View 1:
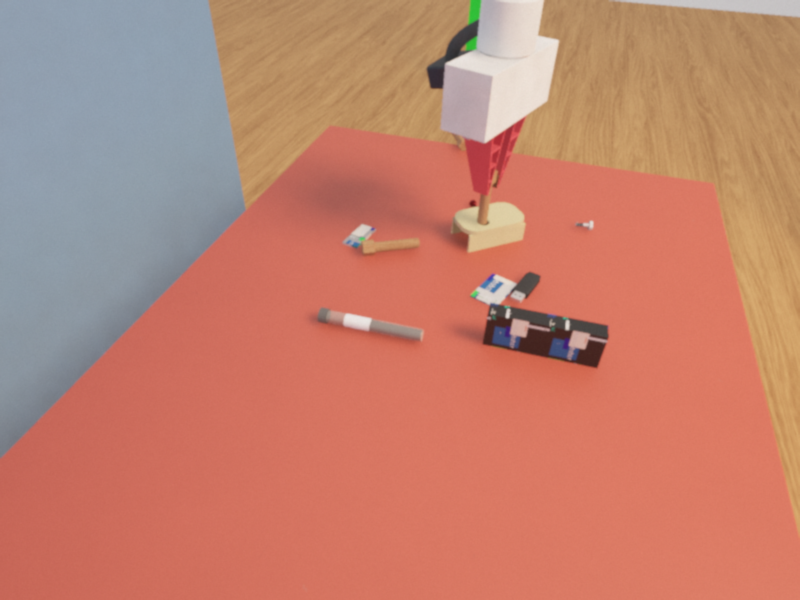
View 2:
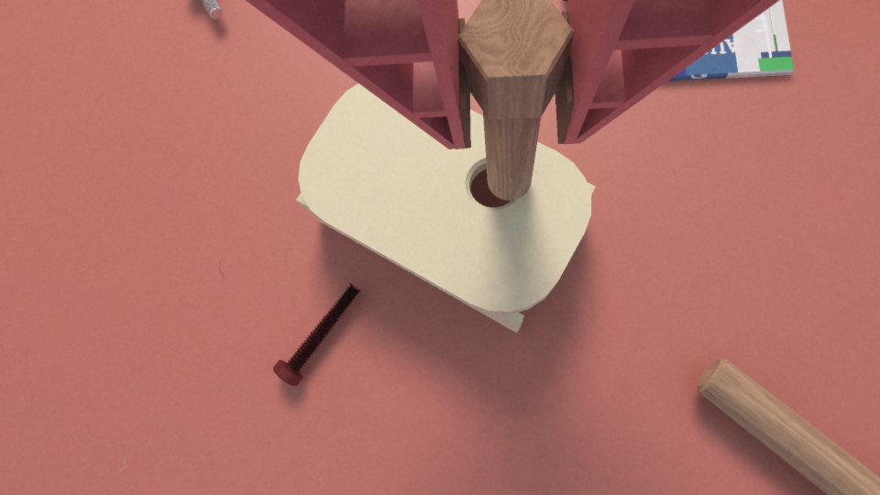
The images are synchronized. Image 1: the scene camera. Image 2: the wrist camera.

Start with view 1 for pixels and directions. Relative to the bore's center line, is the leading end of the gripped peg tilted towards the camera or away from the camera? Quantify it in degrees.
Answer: 0 deg

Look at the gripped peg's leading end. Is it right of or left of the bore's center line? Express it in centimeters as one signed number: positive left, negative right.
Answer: 0.19

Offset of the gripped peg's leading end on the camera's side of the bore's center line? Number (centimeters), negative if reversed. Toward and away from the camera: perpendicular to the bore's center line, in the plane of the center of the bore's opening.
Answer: 0.39
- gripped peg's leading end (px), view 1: (481, 222)
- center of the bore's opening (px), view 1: (483, 221)
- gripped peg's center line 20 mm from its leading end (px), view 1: (483, 208)
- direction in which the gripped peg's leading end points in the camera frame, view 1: [-0.02, 0.76, 0.65]
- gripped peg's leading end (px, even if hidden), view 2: (509, 181)
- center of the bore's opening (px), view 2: (493, 183)
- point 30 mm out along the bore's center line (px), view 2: (492, 138)
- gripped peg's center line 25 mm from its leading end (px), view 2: (510, 144)
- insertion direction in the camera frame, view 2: [0.10, 0.24, 0.97]
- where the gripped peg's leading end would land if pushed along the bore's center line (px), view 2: (509, 182)
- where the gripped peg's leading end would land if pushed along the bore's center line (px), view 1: (481, 223)

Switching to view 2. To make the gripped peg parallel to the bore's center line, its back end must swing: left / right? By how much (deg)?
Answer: 0 deg
